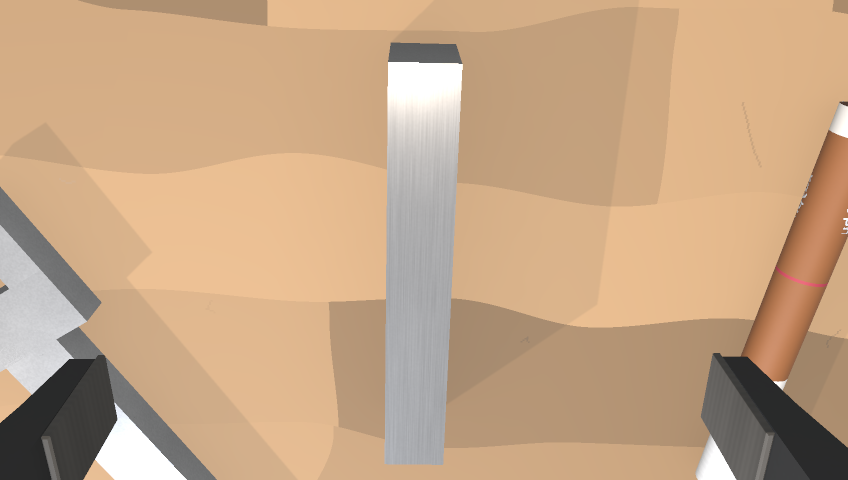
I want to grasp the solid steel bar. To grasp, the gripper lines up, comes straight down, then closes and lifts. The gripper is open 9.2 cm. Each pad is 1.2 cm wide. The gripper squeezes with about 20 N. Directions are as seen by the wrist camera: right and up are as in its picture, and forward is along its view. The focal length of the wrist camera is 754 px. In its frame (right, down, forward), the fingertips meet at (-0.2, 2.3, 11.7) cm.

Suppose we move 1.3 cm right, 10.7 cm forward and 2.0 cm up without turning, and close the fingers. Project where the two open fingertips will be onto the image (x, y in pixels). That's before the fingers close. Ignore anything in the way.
(304, 248) and (613, 247)

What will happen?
It's held firmly, and lifts cleanly.
